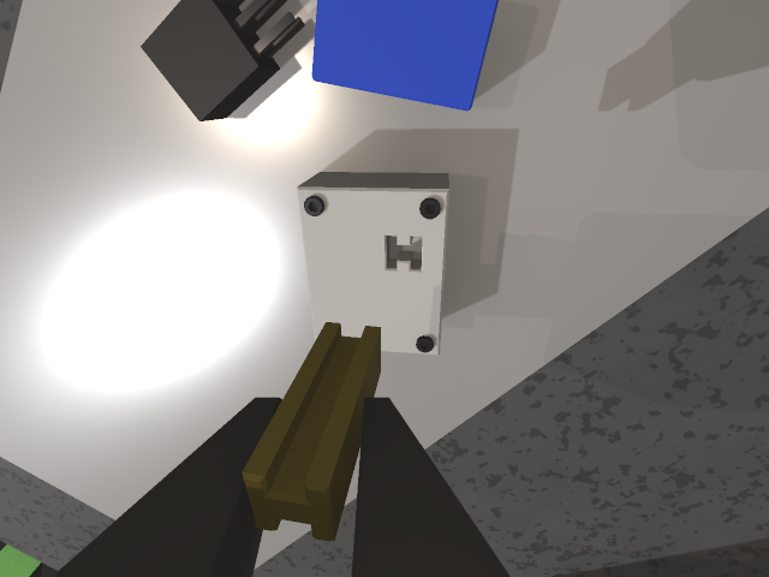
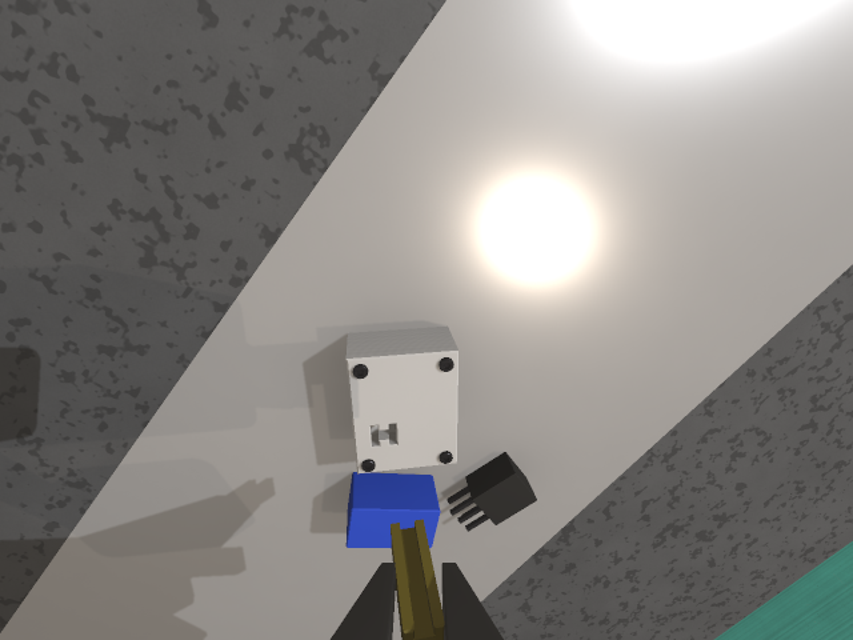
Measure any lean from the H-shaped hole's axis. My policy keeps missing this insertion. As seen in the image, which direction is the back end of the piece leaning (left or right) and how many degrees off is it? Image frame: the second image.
Right, 2 degrees
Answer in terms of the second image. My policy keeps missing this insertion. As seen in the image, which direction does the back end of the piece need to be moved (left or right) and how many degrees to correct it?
Left, 2 degrees
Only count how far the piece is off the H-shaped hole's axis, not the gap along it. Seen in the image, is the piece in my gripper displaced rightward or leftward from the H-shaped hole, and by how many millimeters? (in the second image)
Rightward, 5.4 mm
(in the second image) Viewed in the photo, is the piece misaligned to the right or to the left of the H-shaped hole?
Right
